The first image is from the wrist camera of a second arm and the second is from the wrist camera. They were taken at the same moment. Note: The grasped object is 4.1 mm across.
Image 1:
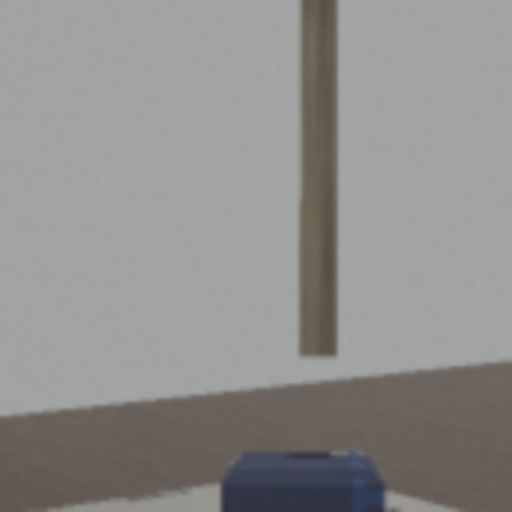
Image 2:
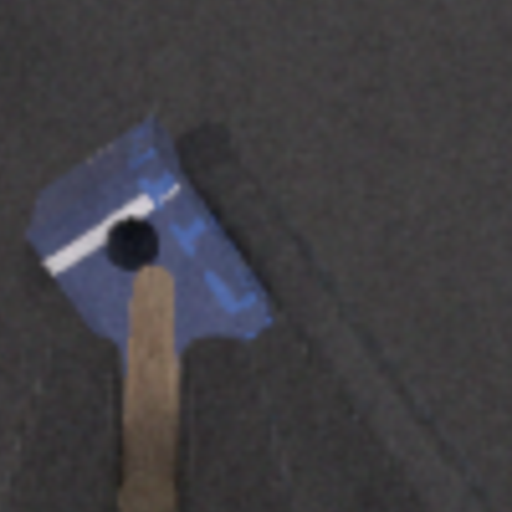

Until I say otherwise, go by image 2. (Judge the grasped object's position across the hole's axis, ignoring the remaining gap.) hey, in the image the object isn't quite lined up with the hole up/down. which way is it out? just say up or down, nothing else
down
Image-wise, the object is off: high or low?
Low
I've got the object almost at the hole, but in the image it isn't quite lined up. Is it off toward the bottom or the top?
bottom
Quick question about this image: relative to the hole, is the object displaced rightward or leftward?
It's displaced rightward.
